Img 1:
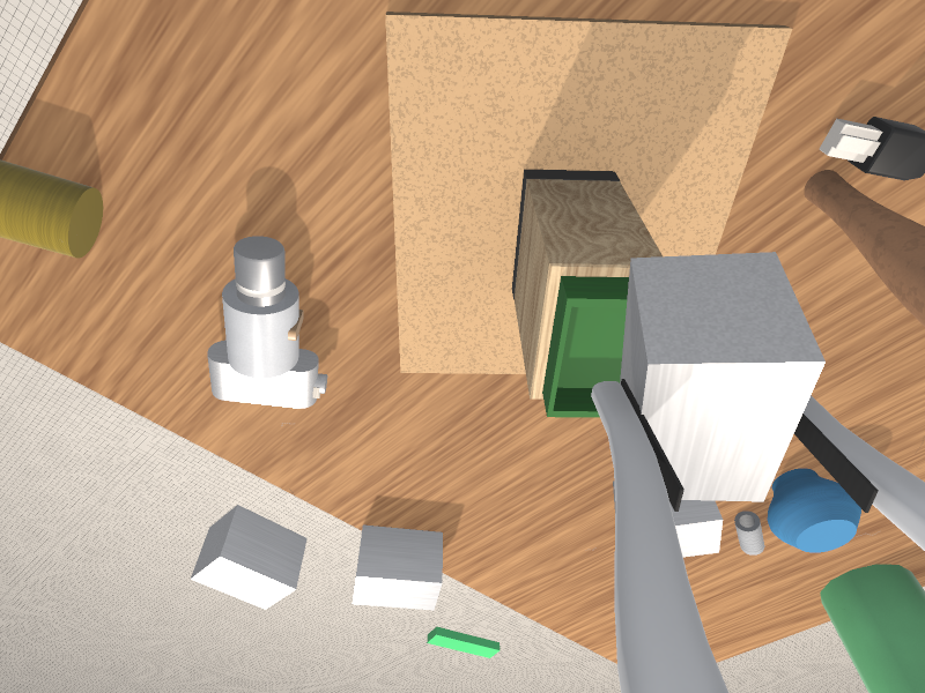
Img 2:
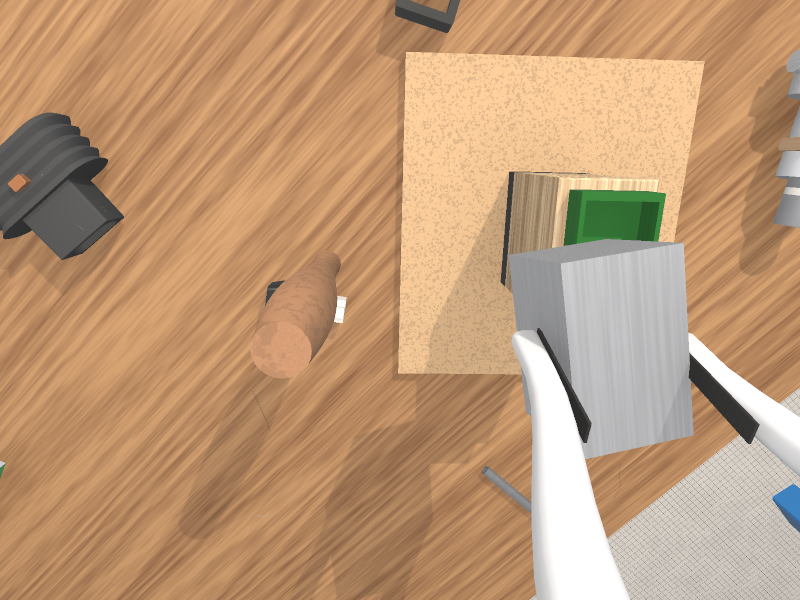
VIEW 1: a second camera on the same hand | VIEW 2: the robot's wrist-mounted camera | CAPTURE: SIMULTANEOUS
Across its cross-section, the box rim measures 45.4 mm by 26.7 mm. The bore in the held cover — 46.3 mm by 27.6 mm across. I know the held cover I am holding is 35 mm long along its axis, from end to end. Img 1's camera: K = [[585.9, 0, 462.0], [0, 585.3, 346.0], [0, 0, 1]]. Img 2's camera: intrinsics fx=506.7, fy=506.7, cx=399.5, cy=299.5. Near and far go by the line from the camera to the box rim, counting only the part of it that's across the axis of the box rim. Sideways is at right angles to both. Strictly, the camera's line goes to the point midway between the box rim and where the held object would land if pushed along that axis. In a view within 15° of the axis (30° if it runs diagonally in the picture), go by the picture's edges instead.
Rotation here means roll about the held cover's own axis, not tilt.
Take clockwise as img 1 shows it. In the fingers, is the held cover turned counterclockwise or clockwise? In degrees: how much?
Counterclockwise, 10°

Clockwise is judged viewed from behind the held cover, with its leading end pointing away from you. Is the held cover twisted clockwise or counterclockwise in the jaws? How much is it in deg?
Counterclockwise, 10°

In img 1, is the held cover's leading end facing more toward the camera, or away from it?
Away

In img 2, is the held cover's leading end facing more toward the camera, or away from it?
Away
